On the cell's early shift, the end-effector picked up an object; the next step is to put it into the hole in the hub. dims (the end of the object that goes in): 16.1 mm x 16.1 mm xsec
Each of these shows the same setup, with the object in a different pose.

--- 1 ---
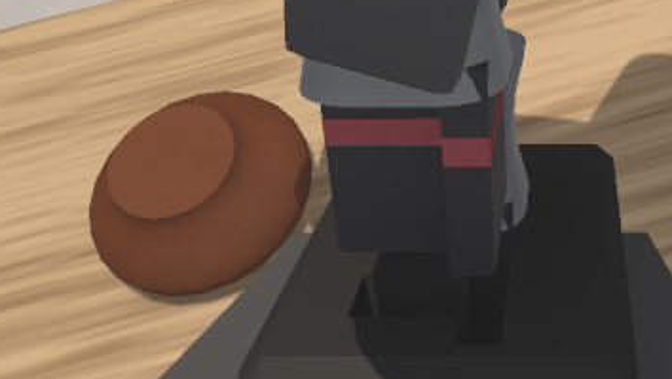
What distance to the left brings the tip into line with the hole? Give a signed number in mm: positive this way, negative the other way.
0
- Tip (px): (425, 233)
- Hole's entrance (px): (431, 294)

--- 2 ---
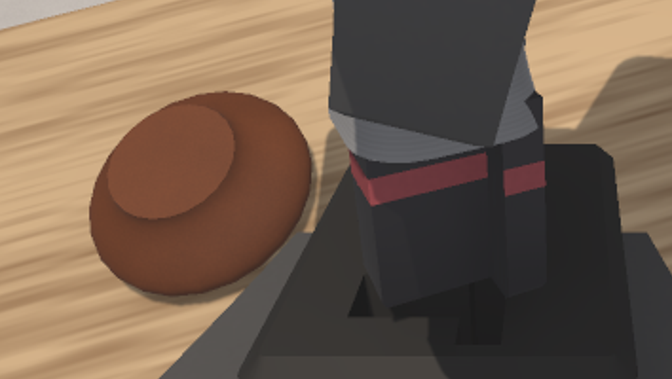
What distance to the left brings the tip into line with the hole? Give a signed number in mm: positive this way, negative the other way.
2
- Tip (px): (447, 269)
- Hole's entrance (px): (431, 294)

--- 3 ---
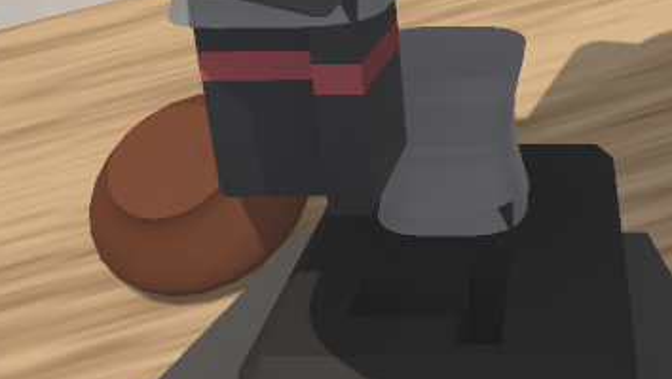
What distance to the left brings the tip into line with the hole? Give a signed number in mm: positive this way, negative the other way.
-11
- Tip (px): (314, 180)
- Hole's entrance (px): (431, 294)

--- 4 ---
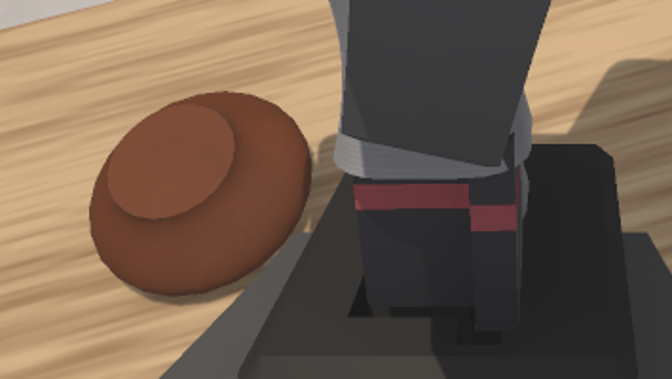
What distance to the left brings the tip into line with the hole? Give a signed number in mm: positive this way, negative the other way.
2
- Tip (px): (448, 286)
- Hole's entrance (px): (431, 294)

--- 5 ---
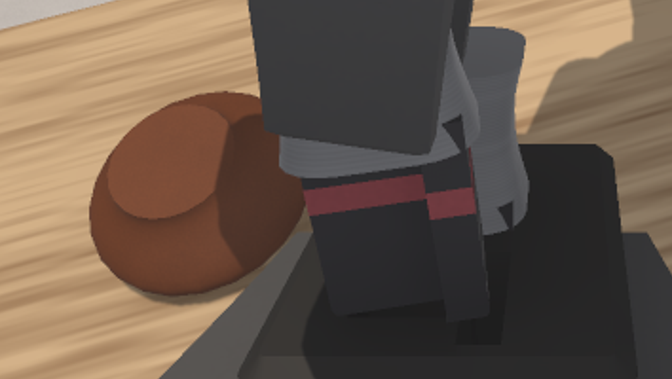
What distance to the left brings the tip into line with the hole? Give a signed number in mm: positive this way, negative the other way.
-2
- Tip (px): (412, 284)
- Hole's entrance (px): (431, 294)

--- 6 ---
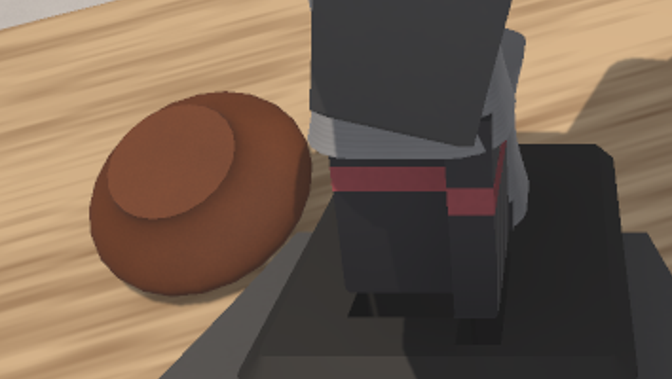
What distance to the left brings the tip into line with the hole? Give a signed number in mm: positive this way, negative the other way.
0
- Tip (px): (429, 273)
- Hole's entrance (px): (431, 294)

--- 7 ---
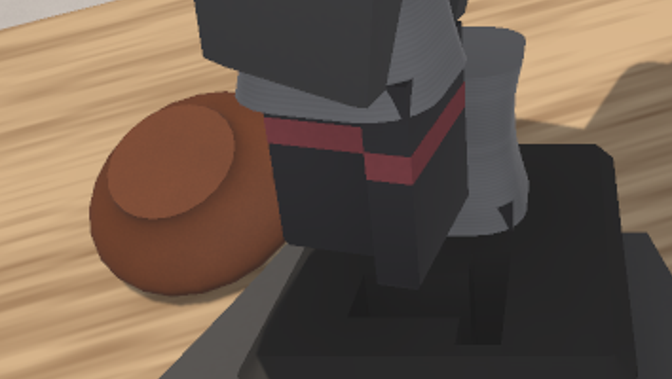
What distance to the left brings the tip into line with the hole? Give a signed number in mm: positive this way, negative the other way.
-5
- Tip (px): (373, 234)
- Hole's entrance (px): (431, 294)

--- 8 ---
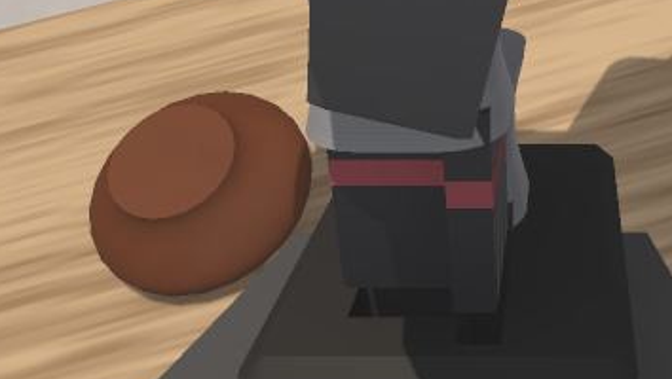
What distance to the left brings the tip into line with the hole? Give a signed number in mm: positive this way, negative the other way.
0
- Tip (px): (428, 267)
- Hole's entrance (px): (431, 294)
